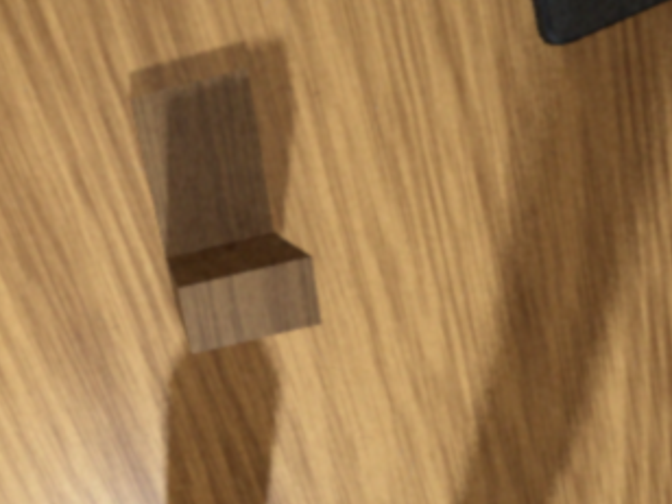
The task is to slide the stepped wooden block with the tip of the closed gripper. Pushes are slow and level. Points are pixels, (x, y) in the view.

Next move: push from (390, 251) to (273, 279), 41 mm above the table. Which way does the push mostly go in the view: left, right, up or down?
left

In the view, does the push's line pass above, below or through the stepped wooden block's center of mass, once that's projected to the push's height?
Below it

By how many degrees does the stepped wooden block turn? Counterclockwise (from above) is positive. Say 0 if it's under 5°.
-16
